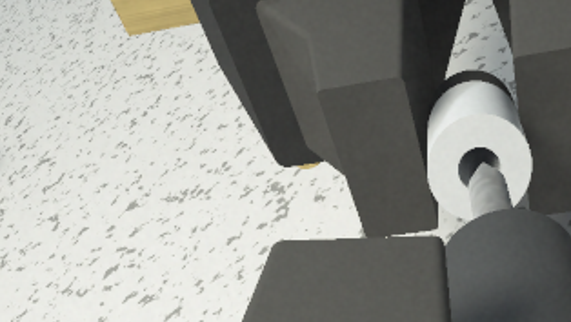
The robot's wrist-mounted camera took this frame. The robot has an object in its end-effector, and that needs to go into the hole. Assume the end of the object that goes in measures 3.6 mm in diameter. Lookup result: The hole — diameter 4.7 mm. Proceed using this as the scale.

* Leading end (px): (482, 165)
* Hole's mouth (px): (479, 169)
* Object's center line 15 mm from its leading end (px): (496, 229)
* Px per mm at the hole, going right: 9.3
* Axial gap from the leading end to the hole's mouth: 7.9 mm
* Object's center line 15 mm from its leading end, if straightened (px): (490, 214)
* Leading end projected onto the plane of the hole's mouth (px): (479, 144)
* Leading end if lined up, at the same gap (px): (482, 191)

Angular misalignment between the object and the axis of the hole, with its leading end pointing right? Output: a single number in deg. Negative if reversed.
-1

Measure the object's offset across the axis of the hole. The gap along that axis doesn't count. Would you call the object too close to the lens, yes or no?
Yes

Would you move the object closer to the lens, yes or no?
No

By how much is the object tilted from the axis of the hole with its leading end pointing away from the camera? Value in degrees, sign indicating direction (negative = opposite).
-5

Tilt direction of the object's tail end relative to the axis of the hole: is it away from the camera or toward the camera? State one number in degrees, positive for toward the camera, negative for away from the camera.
-5
